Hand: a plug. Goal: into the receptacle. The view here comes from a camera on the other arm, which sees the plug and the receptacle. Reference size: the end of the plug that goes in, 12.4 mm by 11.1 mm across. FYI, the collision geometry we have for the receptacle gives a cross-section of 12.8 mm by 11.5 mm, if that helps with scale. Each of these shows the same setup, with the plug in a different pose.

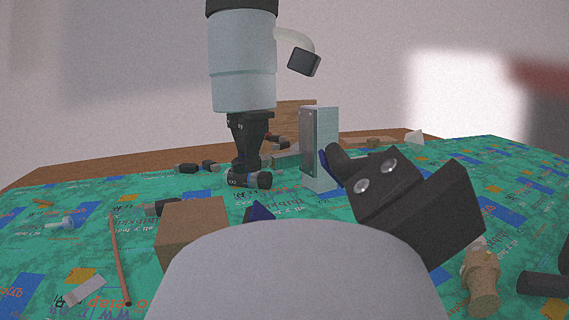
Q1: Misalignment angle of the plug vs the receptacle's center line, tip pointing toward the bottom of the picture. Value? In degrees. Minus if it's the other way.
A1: -0.4
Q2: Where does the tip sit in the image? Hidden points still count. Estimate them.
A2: (270, 159)

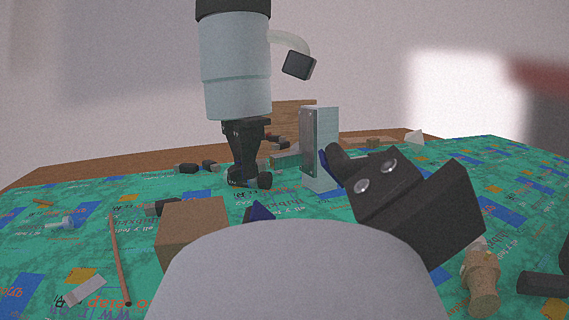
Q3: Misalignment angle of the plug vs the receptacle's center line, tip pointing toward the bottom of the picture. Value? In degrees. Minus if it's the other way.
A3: -5.1
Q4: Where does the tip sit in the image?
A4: (267, 164)

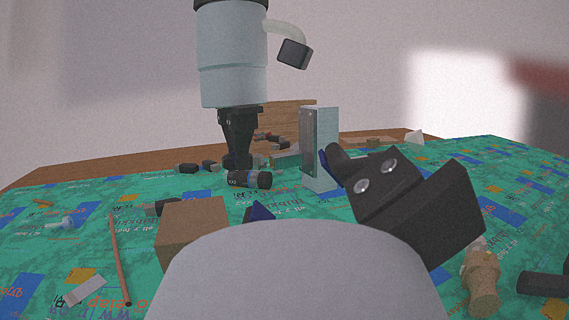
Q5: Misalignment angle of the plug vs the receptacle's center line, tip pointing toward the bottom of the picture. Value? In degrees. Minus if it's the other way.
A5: 6.0
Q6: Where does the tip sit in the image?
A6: (262, 159)

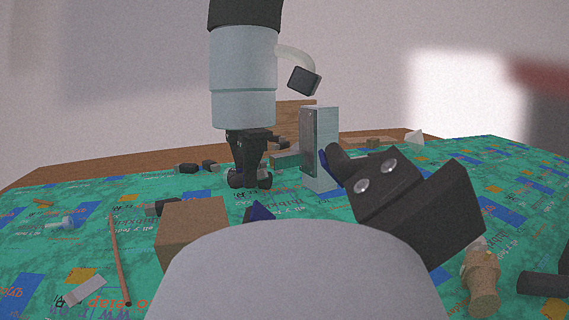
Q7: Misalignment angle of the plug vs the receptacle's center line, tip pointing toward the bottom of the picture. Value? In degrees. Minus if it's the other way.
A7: -4.7
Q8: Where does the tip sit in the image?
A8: (267, 172)

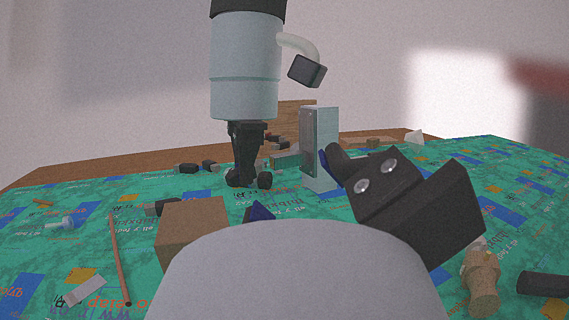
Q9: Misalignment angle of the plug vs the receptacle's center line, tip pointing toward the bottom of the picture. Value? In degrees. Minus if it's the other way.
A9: -13.5
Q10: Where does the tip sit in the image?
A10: (261, 165)

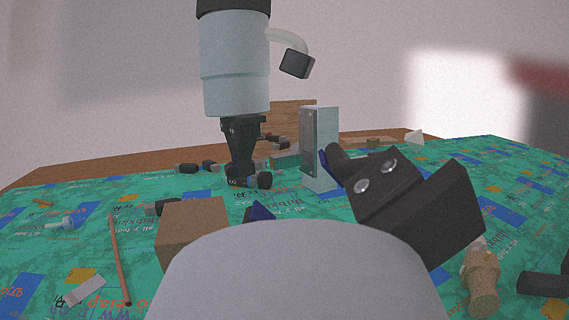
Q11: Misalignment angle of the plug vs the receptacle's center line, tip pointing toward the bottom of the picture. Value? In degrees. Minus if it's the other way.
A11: 0.0
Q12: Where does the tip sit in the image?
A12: (264, 164)

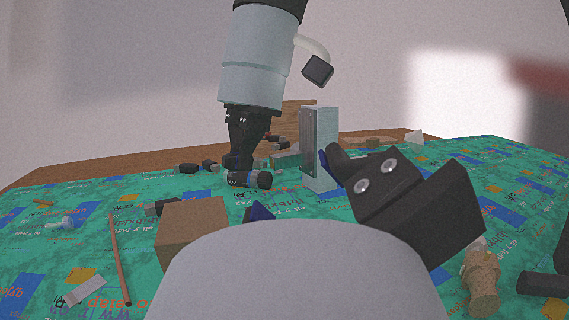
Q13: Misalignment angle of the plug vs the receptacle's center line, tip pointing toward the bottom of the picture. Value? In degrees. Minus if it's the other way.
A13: 11.9
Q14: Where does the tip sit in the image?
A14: (261, 163)

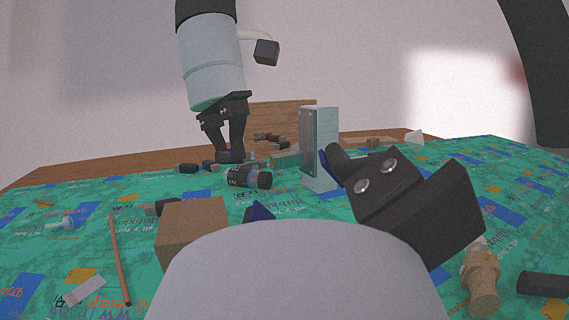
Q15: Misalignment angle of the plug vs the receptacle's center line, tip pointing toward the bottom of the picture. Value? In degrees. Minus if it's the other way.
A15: 7.8
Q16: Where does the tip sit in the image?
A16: (255, 155)
